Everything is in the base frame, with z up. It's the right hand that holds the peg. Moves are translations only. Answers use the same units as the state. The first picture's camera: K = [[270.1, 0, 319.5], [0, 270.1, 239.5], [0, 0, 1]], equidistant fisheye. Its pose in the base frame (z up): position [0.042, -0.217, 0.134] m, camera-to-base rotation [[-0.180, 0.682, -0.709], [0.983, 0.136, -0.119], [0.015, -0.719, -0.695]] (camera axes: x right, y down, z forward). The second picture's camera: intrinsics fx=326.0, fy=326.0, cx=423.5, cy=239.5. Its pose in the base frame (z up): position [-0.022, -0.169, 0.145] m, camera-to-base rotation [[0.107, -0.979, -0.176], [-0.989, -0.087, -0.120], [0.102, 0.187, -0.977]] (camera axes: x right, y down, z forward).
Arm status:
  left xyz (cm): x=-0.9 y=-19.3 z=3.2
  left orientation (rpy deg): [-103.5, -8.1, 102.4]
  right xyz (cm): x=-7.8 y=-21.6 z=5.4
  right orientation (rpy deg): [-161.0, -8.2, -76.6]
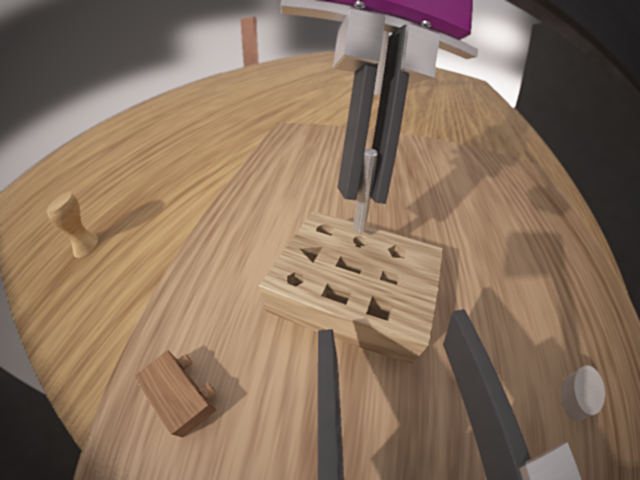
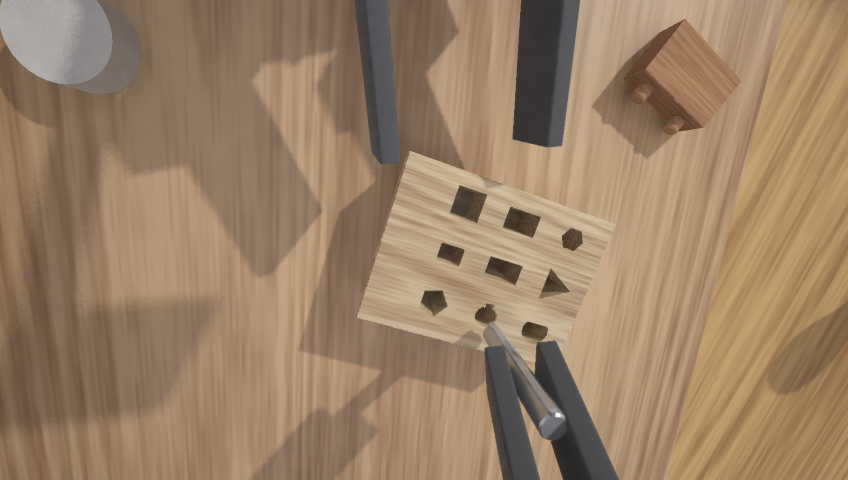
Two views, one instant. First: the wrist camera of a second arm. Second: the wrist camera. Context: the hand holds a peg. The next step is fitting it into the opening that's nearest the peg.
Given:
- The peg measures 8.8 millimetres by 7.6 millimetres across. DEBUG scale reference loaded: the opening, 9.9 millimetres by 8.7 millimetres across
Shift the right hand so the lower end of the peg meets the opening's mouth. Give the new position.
x=-7.4 y=-21.4 z=4.9
